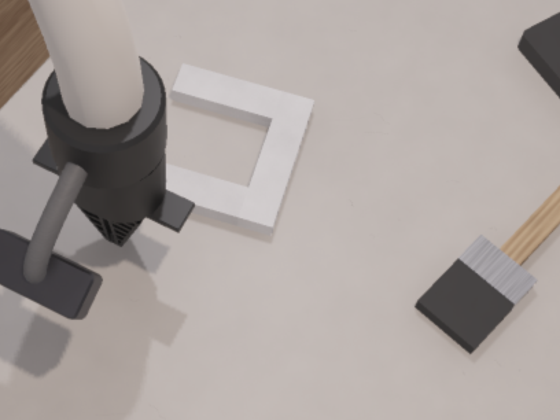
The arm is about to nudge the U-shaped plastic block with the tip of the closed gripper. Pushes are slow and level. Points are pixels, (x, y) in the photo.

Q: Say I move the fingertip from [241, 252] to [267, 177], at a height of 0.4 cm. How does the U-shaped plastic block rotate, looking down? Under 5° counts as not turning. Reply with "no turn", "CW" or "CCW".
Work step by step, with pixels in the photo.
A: In the photo, it goes mostly up.
The center of mass is at [237, 150].
The push's line passes right of the center of mass.
Pushing up, right of the center of mass, turns it counterclockwise.
Answer: CCW
